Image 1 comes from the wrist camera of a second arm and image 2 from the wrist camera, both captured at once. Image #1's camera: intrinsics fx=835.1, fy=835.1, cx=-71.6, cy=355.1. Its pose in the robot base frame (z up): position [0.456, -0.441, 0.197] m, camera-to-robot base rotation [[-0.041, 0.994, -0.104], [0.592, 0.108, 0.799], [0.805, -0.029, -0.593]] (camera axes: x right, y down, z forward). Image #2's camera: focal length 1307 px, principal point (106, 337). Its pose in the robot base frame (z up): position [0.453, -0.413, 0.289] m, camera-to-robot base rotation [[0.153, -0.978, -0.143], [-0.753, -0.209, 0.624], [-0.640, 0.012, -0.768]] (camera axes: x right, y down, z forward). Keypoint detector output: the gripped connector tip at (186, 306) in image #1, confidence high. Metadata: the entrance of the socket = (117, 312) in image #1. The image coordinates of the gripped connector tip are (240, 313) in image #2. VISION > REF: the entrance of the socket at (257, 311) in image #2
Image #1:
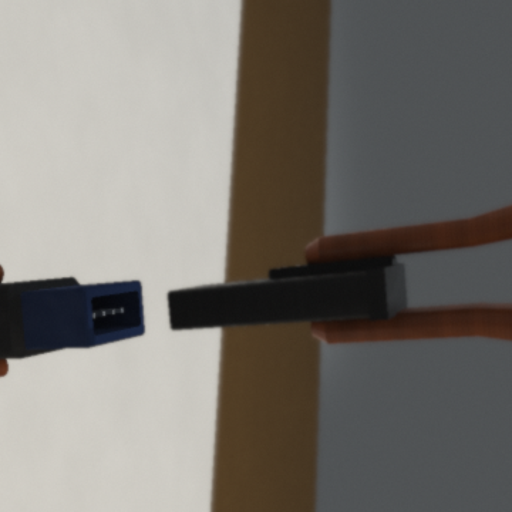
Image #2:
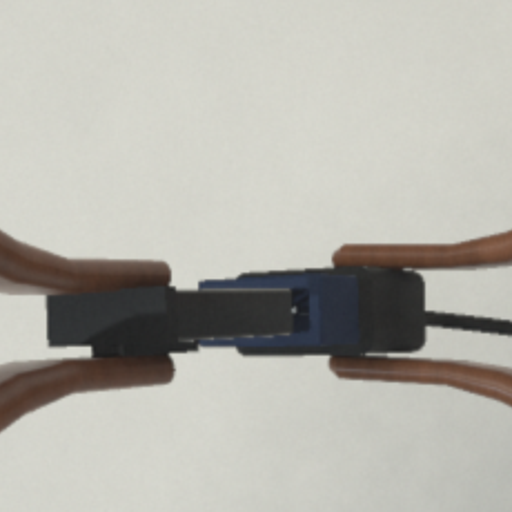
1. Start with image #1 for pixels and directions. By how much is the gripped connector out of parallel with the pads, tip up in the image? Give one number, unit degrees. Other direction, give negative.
0
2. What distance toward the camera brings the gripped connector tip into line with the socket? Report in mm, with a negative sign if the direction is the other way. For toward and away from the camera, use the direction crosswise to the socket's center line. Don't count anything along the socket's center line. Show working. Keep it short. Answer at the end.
Image #1: tip at (186, 306), socket at (117, 312)
Image #2: tip at (240, 313), socket at (257, 311)
Let g be the gap along the axis, d the offset away from image #1's camera, and s the offset downward in image #1
s ≈ -0.2 mm
In image #1 it looks 9.7 mm out along the axis: 0.88 g + 0.48 d = 9.7
In image #2 it looks 2.0 mm out along the axis: 0.47 g + 0.88 d - 0.01 s = 2.0
Solving: g = 13.8 mm, d = -5.1 mm
Answer: -5.1
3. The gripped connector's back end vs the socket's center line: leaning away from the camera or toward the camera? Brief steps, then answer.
If it were straight, the gripped connector would be seen about 66° from end-on
It's seen about 70° from end-on
Its back end leans 70 - 66 = 4° away from the camera, so its tip points toward the camera
Answer: away
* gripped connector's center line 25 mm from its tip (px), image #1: (384, 290)
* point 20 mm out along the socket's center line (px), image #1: (243, 305)
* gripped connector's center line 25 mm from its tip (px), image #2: (112, 317)
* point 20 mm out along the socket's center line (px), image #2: (178, 310)
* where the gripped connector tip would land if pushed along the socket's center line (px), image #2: (291, 314)
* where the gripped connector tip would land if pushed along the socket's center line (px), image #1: (100, 311)
